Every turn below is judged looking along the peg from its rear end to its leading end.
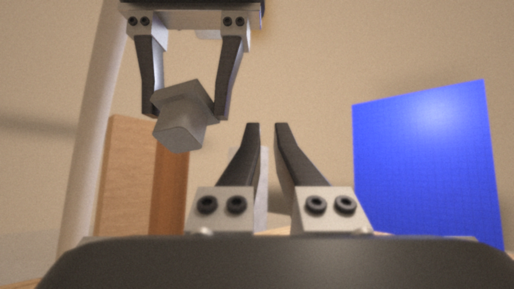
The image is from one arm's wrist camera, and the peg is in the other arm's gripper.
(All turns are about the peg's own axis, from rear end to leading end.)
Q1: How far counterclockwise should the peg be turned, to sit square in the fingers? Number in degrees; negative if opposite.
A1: 19

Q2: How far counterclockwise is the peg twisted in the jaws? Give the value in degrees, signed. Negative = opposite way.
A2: -19
